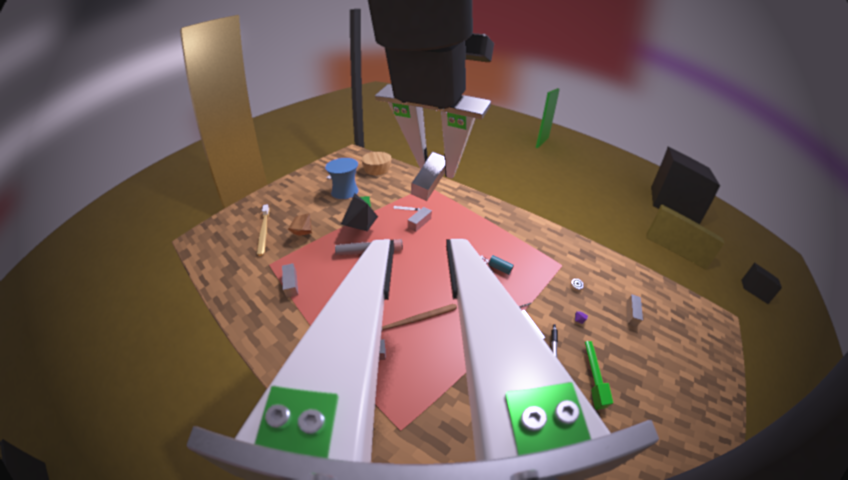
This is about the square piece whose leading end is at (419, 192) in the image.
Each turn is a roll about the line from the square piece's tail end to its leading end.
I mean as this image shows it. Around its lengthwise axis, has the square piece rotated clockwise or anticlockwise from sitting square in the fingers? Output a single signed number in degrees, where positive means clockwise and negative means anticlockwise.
10
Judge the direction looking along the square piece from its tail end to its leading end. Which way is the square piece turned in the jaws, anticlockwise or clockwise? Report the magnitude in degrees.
10° anticlockwise
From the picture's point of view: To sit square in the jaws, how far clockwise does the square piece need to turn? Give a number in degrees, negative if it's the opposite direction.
-10
